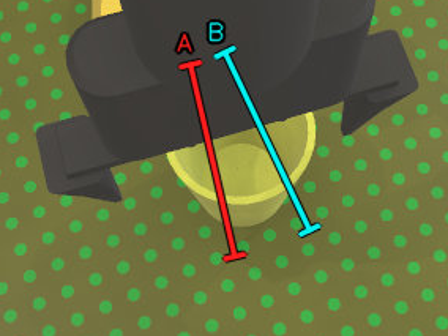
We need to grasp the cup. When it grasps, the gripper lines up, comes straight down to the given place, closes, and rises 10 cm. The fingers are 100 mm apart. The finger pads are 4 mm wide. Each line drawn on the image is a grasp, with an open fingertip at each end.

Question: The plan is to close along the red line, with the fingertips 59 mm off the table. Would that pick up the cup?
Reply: Yes.
